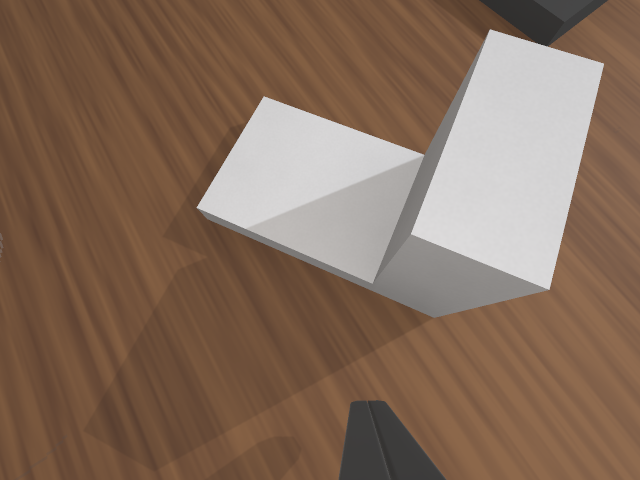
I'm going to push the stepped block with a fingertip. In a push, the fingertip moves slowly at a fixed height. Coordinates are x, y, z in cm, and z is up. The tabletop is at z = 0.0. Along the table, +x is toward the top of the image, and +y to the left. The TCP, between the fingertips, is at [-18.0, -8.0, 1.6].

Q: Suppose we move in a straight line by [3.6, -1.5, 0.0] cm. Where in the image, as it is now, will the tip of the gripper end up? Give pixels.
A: [415, 271]

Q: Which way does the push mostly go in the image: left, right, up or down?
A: up

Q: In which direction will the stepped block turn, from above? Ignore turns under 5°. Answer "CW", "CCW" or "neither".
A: CCW
